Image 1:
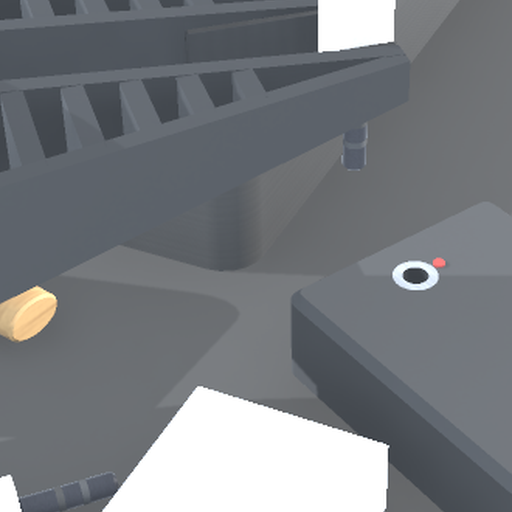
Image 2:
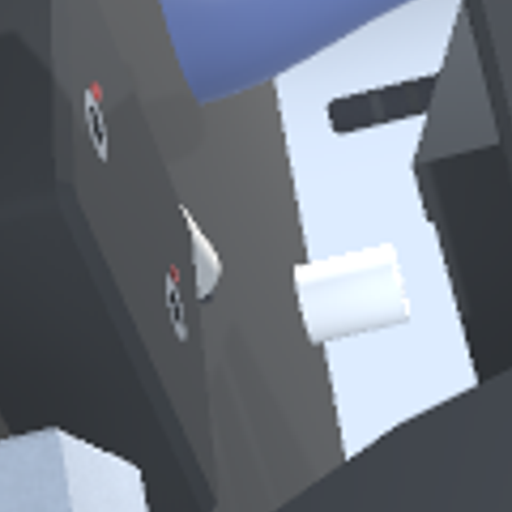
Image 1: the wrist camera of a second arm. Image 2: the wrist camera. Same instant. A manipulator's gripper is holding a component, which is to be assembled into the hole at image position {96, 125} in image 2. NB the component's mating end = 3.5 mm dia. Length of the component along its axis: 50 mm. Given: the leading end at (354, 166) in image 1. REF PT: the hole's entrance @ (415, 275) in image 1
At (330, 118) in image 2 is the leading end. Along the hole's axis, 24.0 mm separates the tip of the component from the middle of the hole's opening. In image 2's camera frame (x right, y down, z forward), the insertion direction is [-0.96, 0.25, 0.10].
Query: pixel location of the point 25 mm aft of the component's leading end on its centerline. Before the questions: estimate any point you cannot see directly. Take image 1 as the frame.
(356, 17)
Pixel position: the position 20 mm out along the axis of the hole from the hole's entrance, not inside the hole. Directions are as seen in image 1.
(420, 173)
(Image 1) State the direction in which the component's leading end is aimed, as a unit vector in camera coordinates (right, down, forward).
[-0.05, 0.82, 0.57]
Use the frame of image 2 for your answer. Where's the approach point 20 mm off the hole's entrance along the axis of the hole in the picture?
(284, 77)
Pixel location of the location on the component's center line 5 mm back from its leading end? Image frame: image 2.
(380, 106)
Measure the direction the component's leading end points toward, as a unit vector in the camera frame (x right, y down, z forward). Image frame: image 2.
[-0.96, 0.25, 0.10]
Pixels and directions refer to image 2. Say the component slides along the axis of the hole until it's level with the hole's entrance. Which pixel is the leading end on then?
(90, 178)
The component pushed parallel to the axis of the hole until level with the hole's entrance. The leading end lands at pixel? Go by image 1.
(352, 291)
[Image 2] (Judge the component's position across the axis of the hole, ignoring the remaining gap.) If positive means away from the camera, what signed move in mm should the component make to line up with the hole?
+9.7 mm
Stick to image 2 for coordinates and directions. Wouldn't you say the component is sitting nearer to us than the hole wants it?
Yes
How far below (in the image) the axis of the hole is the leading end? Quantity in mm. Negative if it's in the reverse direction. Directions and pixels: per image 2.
5.0
